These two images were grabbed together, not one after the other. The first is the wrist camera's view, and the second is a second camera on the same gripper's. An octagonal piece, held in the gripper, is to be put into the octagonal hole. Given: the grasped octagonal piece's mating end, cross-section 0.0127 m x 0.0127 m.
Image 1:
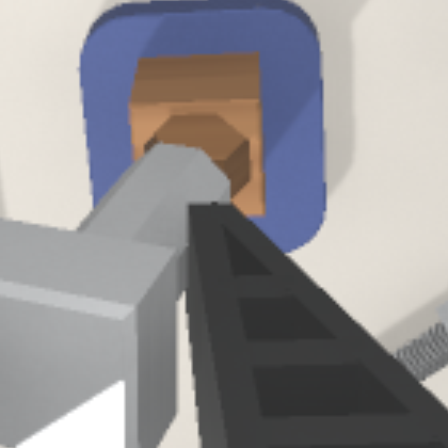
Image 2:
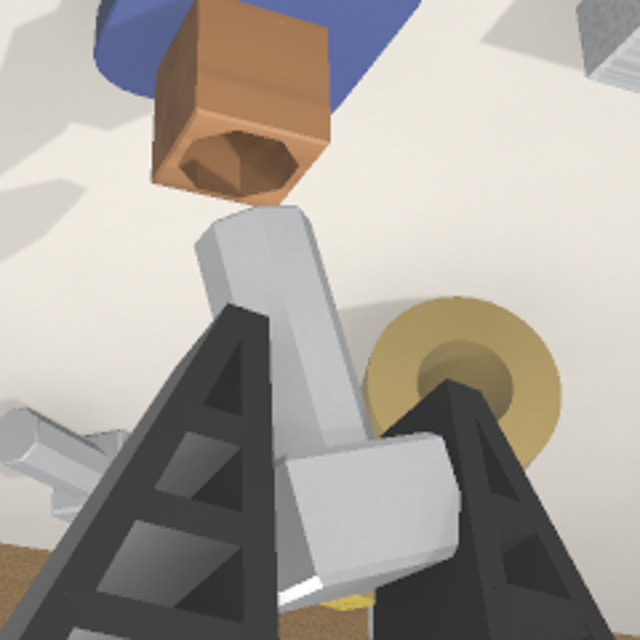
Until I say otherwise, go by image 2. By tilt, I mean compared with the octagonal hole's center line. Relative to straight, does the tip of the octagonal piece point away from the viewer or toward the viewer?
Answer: toward

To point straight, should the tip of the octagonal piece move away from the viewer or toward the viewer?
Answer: away

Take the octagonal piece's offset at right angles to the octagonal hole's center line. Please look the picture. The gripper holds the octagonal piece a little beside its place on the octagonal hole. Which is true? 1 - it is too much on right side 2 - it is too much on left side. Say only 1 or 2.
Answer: 1
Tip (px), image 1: (180, 192)
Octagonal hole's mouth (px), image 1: (197, 162)
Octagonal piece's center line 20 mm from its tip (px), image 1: (120, 272)
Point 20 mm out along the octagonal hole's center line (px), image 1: (190, 238)
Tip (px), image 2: (252, 230)
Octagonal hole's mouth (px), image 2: (238, 165)
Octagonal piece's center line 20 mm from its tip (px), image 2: (298, 395)
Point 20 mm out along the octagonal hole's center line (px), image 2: (236, 321)
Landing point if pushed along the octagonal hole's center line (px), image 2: (252, 168)
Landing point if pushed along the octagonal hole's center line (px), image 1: (183, 162)

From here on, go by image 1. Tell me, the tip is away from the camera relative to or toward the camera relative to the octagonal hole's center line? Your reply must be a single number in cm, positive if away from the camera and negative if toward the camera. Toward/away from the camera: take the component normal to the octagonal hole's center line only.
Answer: 0.0
